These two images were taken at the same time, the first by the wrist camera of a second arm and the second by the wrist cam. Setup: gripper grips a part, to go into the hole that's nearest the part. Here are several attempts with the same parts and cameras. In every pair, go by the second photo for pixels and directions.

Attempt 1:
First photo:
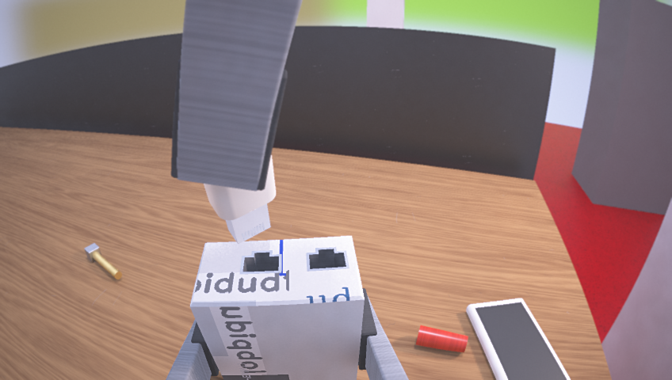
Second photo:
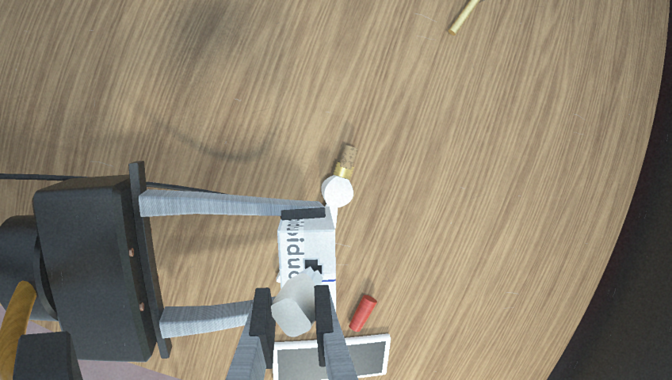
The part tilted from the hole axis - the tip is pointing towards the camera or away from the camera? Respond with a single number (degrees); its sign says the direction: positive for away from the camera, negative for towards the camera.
-0.8
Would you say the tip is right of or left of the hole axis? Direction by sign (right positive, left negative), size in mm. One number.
-0.1
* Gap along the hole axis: 15.5 mm

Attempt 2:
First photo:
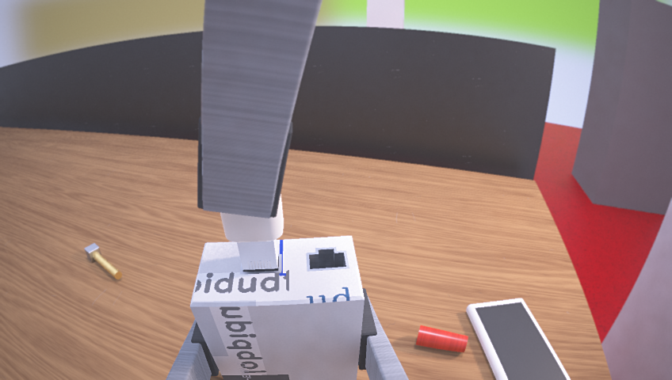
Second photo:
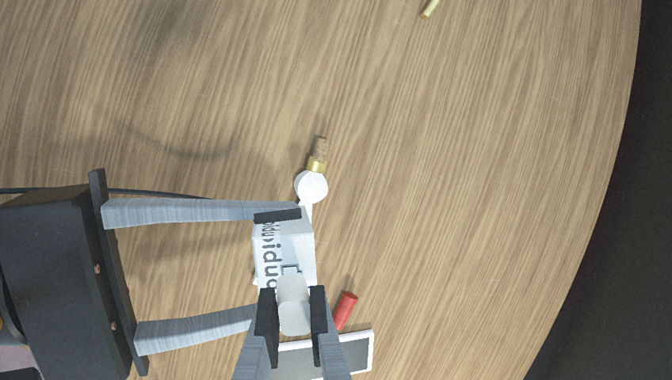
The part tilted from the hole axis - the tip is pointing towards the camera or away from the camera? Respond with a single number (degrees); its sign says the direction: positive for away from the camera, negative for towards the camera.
0.0
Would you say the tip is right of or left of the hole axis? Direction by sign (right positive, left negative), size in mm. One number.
0.0
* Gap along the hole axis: 0.7 mm
